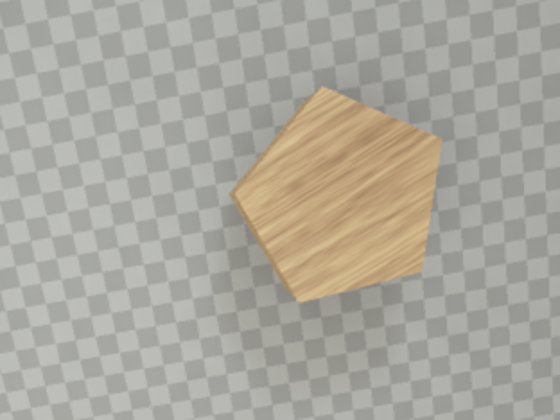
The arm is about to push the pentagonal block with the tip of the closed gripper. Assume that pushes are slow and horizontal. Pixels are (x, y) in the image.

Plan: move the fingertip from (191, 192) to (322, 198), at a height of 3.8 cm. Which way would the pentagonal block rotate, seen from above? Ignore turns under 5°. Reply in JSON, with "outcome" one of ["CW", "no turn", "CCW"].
{"outcome": "no turn"}
